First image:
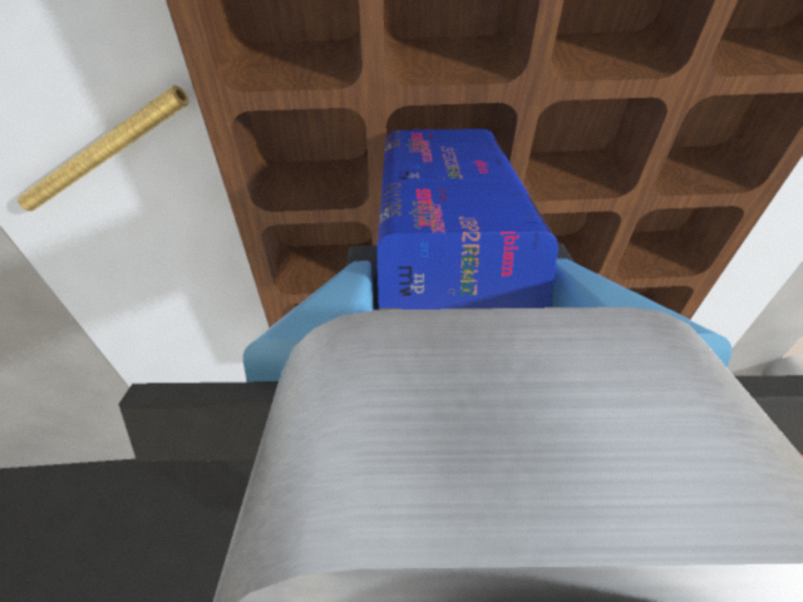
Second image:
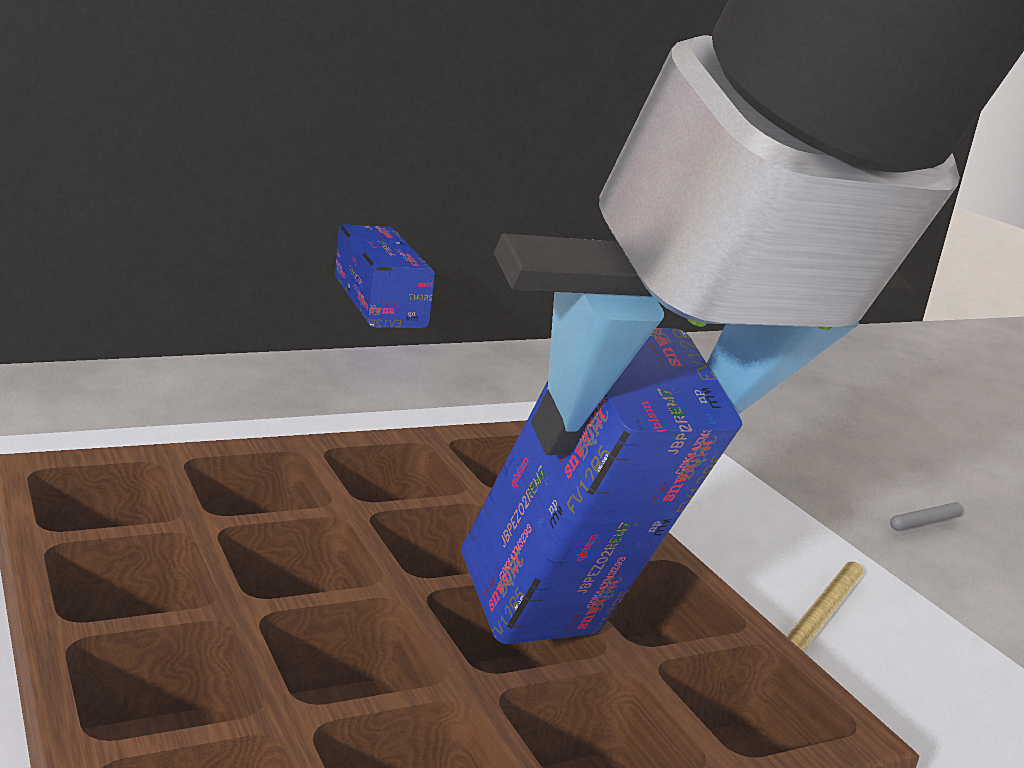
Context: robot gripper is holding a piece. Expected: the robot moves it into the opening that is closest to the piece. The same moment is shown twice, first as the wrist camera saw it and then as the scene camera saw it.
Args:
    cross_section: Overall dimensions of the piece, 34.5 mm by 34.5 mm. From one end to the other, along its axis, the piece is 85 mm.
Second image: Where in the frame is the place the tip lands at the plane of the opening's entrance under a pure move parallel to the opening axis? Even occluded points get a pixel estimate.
(526, 616)
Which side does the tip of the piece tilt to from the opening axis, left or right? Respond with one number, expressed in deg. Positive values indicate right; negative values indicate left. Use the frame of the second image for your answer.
-15
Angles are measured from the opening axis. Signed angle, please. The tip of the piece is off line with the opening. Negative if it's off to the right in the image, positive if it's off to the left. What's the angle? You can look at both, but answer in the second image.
15°
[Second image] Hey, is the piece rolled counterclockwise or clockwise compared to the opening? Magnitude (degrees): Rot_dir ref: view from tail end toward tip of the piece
0°
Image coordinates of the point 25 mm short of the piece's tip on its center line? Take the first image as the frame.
(444, 209)
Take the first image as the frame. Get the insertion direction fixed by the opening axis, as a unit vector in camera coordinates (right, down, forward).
[-0.06, -0.79, 0.61]
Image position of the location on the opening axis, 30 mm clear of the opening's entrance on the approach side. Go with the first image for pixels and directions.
(459, 221)
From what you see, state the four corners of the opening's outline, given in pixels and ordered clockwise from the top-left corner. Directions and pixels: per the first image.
(385, 106), (521, 101), (502, 202), (387, 207)
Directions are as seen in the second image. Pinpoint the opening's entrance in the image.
(515, 622)
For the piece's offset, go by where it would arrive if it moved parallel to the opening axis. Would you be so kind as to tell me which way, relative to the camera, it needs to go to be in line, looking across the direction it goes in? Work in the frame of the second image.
Toward the camera
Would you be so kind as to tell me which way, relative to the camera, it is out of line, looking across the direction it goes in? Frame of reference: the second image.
Away from the camera
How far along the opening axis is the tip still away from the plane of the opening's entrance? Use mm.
9.8 mm
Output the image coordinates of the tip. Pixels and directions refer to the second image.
(531, 587)
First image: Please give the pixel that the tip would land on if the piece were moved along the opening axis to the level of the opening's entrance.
(436, 163)
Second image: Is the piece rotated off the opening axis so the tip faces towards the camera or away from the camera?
Away
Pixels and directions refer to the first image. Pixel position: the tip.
(438, 182)
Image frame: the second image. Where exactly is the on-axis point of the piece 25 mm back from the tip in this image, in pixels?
(563, 532)
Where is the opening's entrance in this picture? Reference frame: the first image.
(449, 158)
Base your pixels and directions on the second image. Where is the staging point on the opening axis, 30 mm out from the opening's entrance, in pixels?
(530, 529)
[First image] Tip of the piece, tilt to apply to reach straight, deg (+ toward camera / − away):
24°
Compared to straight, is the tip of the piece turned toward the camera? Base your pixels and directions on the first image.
No
